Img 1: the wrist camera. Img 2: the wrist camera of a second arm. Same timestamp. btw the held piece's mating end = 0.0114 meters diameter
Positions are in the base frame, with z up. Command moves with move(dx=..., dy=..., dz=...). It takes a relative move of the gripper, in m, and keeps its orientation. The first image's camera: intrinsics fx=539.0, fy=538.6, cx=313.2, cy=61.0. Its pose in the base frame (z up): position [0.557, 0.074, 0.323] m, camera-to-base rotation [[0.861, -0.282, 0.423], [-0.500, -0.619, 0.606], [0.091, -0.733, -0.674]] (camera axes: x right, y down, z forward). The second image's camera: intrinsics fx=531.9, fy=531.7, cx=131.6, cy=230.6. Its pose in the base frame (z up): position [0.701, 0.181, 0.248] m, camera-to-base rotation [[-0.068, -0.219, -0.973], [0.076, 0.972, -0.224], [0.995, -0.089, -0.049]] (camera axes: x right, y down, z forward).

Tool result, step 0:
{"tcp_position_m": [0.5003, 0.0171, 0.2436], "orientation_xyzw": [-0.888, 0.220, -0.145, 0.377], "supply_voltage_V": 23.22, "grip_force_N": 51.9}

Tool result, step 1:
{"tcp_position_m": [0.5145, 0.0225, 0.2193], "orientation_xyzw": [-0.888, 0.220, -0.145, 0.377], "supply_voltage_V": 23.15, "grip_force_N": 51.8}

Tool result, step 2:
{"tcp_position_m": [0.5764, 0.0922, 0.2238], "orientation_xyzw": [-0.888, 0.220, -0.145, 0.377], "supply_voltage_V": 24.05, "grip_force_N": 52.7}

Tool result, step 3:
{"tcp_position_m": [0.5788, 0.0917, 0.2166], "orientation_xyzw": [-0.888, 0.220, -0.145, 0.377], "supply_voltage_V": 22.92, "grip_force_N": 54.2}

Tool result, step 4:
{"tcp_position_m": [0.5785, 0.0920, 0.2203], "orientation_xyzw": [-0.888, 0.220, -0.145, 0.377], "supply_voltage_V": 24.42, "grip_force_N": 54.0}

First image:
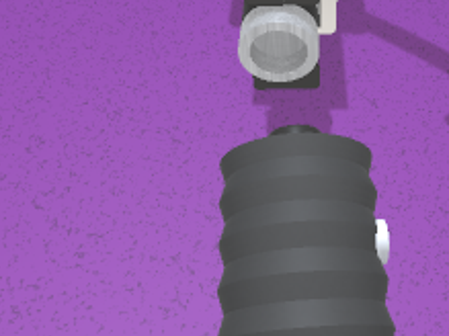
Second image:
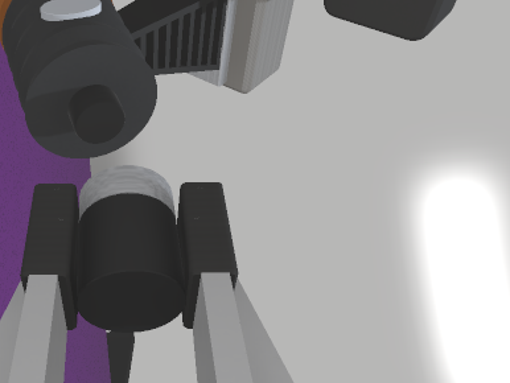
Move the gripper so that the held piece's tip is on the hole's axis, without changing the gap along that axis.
move(dx=-0.0036, dy=0.0019, dz=0.0043)
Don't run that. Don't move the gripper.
move(dx=0.0000, dy=0.0000, dz=0.0000)
